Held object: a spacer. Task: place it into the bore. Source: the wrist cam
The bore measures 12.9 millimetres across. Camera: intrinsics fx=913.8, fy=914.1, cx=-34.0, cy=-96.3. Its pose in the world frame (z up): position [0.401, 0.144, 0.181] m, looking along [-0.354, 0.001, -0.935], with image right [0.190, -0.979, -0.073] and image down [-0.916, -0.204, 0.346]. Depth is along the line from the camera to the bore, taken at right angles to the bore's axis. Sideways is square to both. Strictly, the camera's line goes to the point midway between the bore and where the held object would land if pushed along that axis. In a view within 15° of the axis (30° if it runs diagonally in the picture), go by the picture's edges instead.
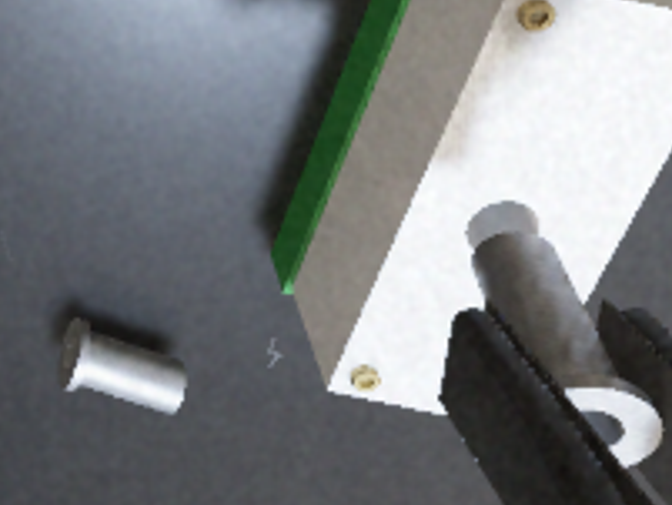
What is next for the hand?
Tilt the spacer's rear end 9° right, pivoting on its tip. Move the spacer 1 mm right and 18 mm farther from the camera. Then push it straight in.

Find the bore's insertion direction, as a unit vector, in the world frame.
[0.00, 0.00, -1.00]

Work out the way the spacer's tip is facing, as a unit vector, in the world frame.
[0.13, -0.09, -0.99]

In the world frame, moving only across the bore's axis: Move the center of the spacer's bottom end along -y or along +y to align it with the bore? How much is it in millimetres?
-y, 14 mm
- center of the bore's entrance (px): (502, 230)
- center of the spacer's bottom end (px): (514, 260)
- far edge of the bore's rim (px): (519, 253)
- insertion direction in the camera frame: [0.07, -0.35, 0.94]
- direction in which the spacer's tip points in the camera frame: [0.18, -0.45, 0.88]
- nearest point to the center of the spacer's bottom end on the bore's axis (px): (573, 331)
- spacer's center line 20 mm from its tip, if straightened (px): (587, 367)
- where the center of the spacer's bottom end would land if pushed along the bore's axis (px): (449, 166)
